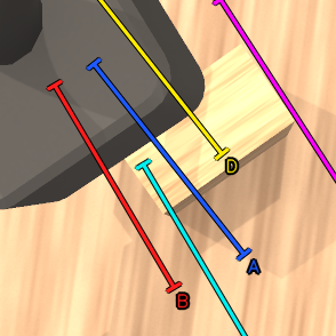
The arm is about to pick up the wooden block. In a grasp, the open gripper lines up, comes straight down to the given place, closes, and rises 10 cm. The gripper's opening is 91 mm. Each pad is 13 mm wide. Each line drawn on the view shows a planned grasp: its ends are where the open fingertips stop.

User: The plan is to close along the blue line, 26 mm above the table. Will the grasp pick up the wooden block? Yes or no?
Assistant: Yes
